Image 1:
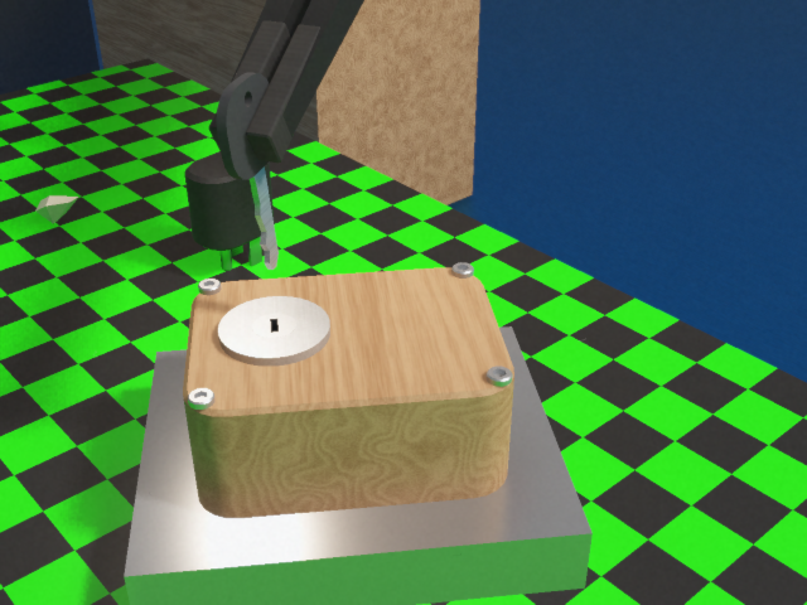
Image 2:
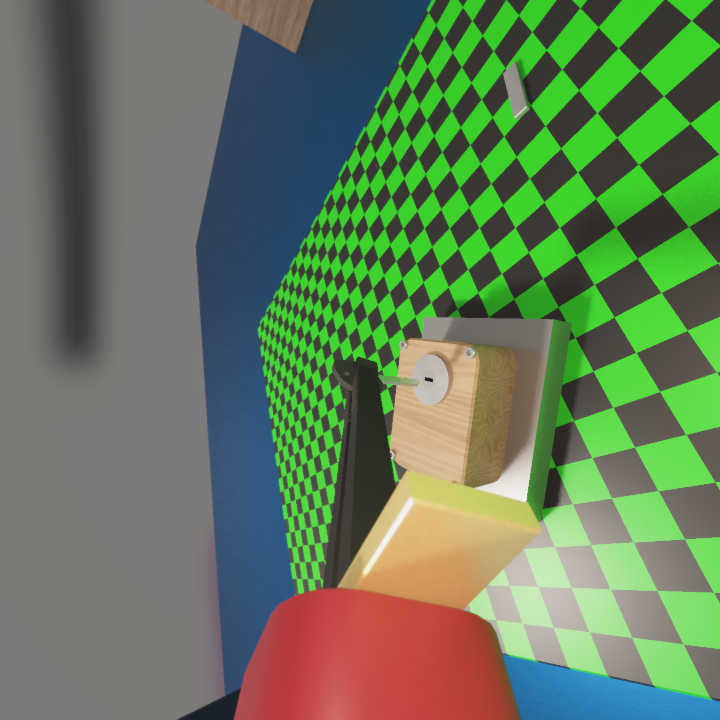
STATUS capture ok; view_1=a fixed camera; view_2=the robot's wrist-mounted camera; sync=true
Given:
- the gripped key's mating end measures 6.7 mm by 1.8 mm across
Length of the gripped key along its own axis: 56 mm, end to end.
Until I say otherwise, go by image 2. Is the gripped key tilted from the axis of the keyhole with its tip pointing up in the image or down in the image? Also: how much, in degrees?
Down, 4 deg
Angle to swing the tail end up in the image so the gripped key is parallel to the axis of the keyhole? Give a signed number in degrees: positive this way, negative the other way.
-4
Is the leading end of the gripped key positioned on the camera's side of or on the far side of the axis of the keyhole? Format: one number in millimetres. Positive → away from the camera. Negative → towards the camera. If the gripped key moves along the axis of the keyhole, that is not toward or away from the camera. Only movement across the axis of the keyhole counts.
-7
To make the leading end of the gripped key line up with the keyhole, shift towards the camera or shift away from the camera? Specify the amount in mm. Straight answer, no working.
Away, 7 mm
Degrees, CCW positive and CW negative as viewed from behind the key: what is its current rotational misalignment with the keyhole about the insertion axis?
-27°
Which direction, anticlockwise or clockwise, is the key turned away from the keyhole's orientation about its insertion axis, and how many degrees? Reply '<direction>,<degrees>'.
clockwise,27
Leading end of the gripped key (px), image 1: x=272, y=267
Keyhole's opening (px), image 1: x=274, y=325
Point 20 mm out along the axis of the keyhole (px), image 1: x=269, y=265
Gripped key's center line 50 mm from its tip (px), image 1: x=243, y=101
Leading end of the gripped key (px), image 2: x=418, y=382
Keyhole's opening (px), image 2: x=428, y=379
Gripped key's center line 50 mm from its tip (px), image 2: x=346, y=375
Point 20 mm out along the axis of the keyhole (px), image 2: x=404, y=379
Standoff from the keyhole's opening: 15 mm
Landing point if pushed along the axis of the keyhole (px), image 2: x=436, y=382
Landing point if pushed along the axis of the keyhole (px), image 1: x=275, y=312
